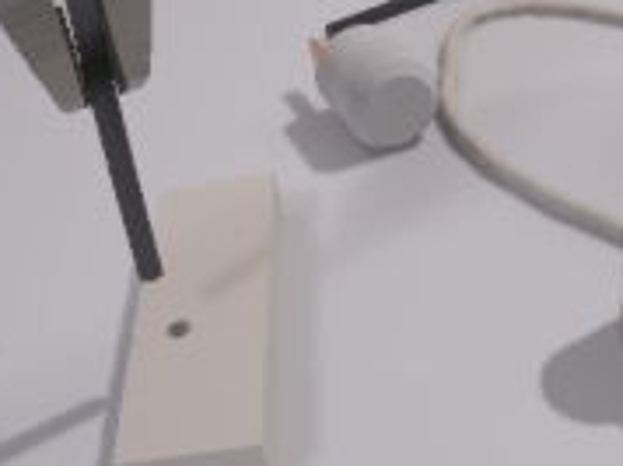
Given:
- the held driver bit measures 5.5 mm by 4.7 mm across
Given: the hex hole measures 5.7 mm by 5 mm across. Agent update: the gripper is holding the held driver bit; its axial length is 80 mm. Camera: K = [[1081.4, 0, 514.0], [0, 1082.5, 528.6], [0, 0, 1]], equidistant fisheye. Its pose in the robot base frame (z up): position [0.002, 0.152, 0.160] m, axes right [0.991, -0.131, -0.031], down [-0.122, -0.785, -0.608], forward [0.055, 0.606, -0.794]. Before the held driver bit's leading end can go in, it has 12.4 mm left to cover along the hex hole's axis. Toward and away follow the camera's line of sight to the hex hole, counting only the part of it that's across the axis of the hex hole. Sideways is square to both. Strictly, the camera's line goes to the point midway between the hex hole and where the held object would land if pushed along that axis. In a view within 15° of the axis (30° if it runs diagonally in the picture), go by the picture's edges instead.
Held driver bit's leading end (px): (151, 275)
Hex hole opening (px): (178, 328)
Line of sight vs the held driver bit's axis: 54°
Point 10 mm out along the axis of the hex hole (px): (166, 290)
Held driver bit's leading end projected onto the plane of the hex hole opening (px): (167, 323)
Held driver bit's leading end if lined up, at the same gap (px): (163, 280)
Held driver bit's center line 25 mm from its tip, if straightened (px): (116, 167)

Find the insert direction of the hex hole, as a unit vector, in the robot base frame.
[0.00, 0.00, -1.00]

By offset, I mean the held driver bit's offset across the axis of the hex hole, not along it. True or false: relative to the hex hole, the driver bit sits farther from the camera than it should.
True

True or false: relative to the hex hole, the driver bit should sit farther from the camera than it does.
False

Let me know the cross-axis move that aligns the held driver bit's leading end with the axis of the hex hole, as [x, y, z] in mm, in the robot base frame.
[2.6, -2.2, 0.0]

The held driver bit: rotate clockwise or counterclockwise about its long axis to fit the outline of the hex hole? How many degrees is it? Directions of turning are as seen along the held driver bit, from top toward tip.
Can't tell exactly from this view: probably between 27° clockwise and 21° counterclockwise. A closer look or another angle would help.

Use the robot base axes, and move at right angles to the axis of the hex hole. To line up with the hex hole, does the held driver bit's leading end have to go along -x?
No

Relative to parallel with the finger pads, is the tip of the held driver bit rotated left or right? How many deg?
2° left
